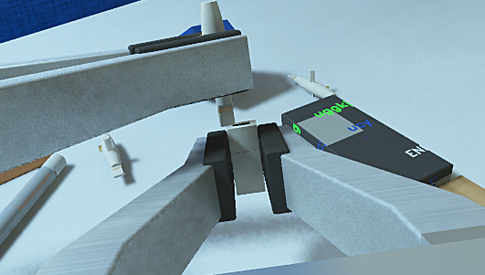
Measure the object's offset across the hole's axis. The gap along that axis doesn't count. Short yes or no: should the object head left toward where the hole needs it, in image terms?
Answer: No
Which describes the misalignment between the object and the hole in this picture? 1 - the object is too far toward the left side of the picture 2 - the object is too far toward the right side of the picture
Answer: 1
